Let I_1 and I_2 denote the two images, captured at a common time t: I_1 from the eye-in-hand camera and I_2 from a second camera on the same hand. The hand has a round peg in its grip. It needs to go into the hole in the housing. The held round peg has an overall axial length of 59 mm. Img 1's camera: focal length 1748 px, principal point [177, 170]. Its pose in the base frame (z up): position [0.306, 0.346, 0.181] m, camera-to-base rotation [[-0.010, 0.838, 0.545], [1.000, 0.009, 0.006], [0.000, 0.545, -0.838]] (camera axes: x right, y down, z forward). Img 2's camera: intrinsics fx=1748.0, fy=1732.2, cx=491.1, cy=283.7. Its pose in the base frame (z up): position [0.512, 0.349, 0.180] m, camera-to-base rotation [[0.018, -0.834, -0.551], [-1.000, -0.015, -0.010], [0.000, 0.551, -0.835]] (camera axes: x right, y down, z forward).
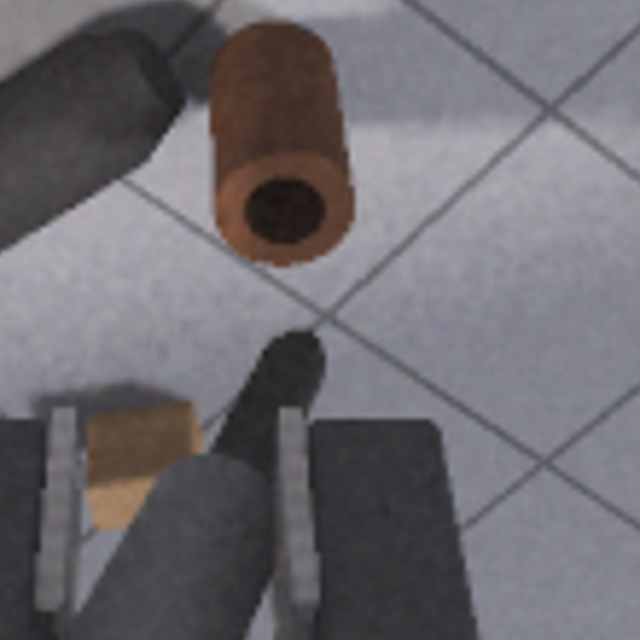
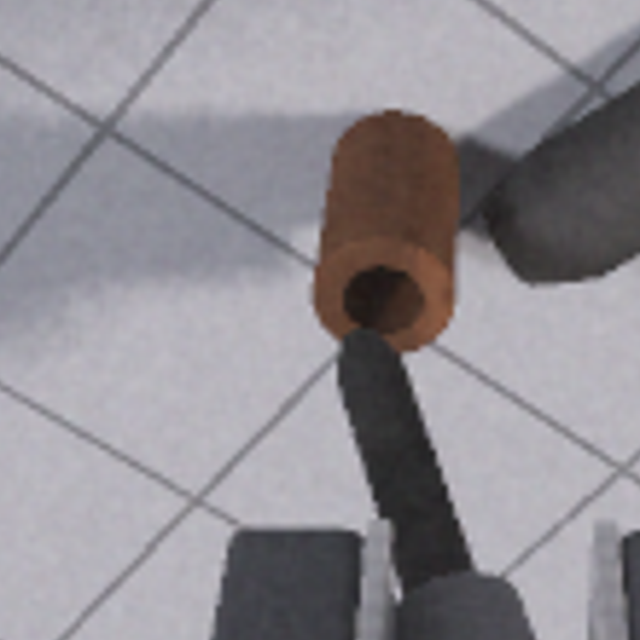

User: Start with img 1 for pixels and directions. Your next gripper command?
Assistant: Tilt the round peg's tail end 15° right and 14° away from the camera, pivoting on its tip. Shift the round peg 5.7 mm toward the camera. Then slide it straight in.
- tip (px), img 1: [303, 345]
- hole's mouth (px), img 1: [284, 211]
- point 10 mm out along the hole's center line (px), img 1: [289, 267]
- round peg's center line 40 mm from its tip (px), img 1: [193, 566]
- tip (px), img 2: [360, 342]
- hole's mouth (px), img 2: [383, 300]
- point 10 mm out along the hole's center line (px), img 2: [378, 356]
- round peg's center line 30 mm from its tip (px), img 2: [443, 593]
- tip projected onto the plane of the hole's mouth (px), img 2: [370, 255]
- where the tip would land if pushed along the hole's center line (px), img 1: [294, 254]
